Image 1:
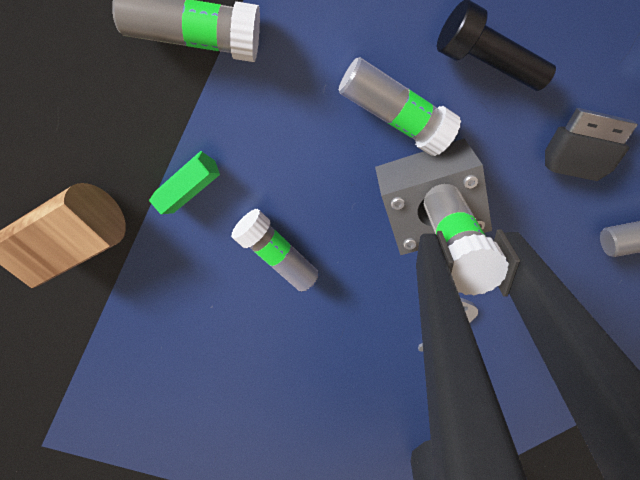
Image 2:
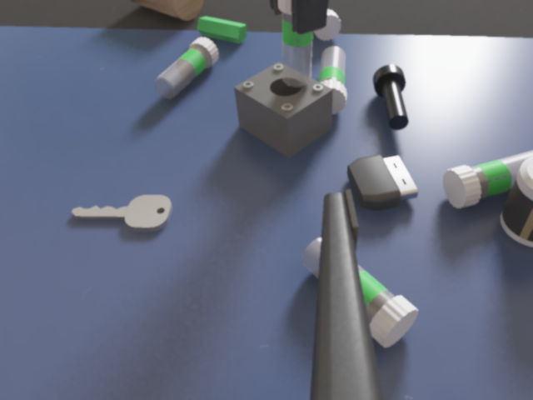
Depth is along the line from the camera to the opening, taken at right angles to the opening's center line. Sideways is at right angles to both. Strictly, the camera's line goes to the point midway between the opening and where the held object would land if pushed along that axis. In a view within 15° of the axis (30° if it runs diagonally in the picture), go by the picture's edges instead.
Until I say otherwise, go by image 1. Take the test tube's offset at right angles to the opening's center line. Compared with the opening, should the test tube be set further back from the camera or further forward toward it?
Further back
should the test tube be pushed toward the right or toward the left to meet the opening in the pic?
toward the left
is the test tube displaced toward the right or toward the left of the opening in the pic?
toward the right
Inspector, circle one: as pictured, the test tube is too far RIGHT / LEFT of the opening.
Right
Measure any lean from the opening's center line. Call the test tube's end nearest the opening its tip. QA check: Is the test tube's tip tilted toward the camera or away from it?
The tip is tilted 2° away from the camera.
